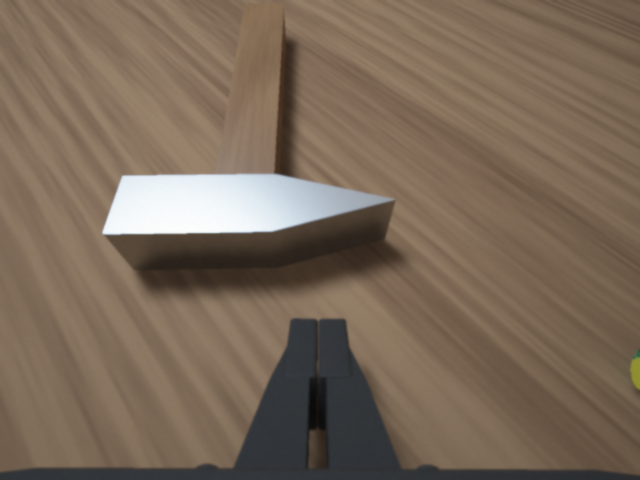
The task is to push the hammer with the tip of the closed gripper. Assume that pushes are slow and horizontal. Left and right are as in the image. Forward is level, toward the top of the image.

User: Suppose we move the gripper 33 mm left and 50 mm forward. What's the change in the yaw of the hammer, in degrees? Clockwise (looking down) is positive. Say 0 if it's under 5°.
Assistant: 0
